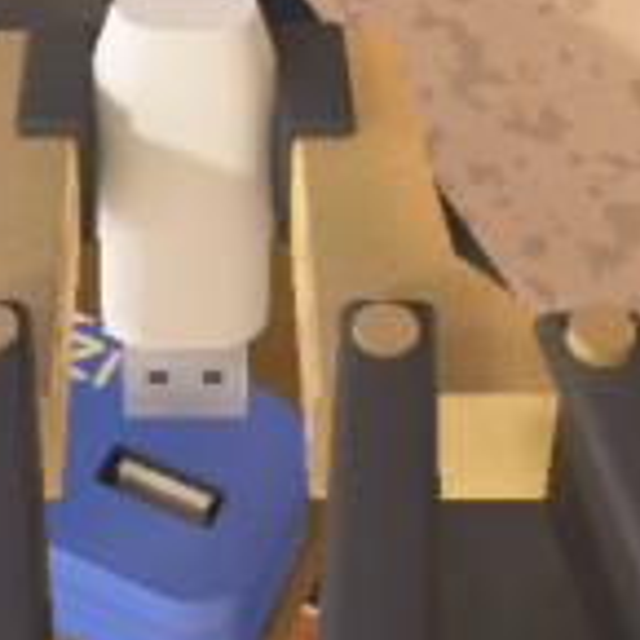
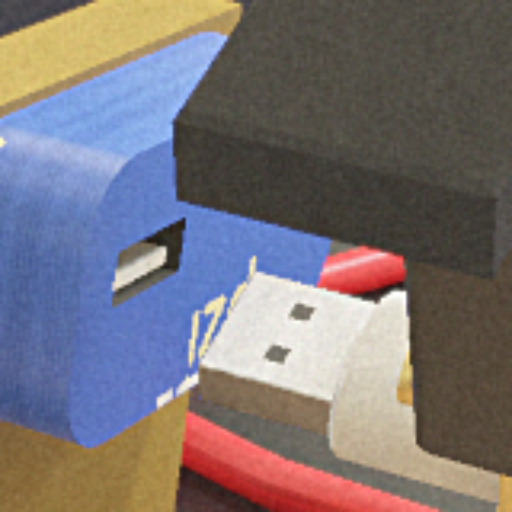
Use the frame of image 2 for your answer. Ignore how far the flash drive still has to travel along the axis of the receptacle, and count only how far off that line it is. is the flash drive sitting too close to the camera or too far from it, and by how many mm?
too far from the camera, 2 mm
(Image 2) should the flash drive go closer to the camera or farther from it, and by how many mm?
closer to the camera, 2 mm
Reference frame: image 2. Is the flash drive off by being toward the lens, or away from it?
Away from the lens, 2 mm.
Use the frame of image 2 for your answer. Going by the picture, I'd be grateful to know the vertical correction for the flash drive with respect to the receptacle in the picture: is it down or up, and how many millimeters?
Up, 4 mm
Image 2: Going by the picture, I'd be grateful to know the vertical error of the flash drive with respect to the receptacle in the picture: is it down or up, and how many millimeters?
Down, 4 mm
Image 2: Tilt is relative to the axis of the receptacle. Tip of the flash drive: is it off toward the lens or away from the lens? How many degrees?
Toward the lens, 4°
